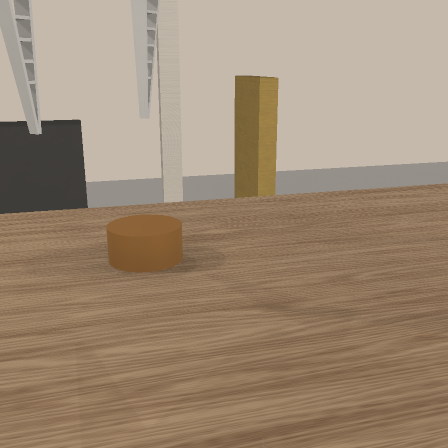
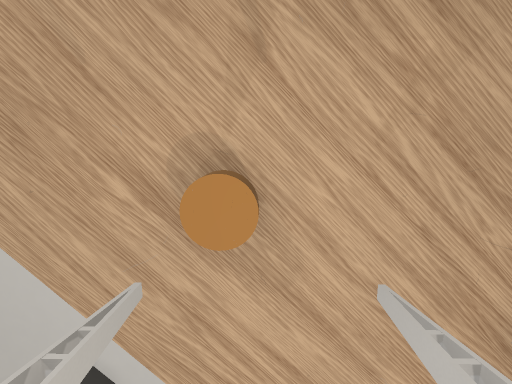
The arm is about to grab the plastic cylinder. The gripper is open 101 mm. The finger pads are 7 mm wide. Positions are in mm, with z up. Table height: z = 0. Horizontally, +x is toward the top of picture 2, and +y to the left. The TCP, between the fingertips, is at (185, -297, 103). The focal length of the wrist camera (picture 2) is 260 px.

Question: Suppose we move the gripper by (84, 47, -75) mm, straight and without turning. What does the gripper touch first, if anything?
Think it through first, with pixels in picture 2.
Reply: Path of the gripper's tip: (259, 290) to (188, 110)
Height above the table: 103 mm to 29 mm
Nothing is in the way.
Answer: Nothing
